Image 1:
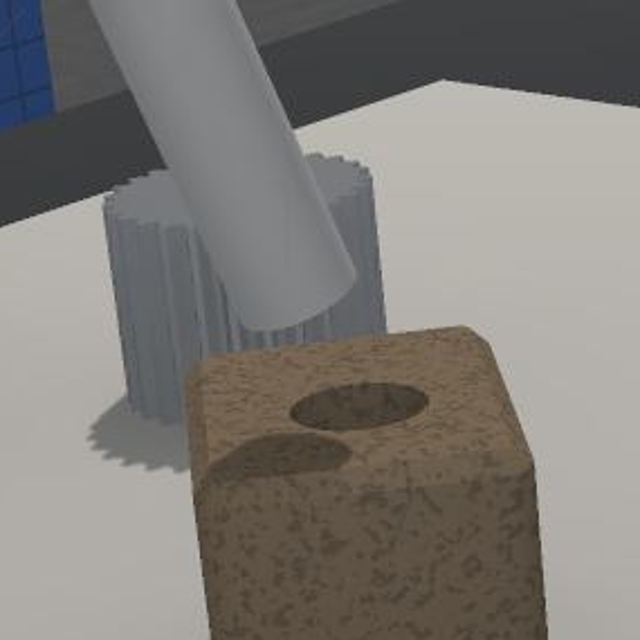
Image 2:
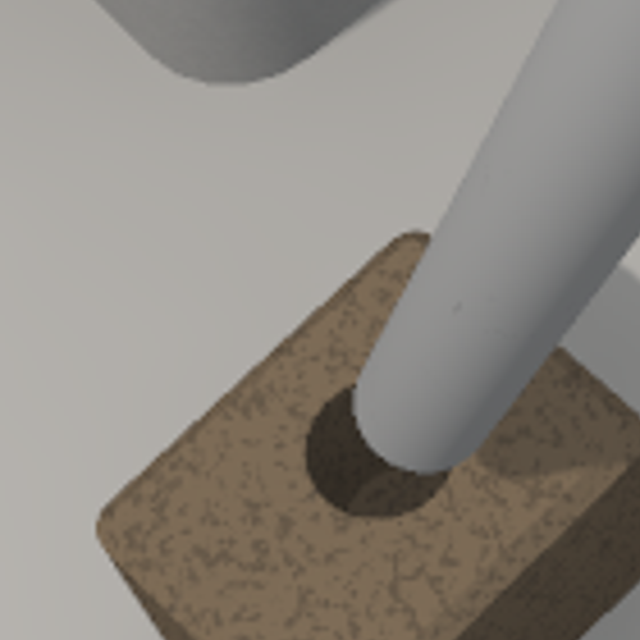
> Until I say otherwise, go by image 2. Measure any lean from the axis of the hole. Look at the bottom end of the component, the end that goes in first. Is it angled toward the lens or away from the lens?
away
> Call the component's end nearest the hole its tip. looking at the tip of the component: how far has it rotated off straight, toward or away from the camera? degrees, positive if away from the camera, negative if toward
+13°
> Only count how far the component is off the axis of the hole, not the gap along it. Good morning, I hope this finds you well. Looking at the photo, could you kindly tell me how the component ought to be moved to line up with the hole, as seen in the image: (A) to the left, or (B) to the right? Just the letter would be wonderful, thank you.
A
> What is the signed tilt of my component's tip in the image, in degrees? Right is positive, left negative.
-13°
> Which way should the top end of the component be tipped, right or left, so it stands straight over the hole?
It should be tipped left.
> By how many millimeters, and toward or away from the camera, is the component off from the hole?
2.4 mm toward the camera.
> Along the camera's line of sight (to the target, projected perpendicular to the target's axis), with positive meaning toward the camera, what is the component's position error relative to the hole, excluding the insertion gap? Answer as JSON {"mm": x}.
{"mm": 2.4}
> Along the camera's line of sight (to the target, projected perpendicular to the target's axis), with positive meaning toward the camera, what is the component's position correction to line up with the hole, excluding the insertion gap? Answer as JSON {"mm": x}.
{"mm": -2.4}
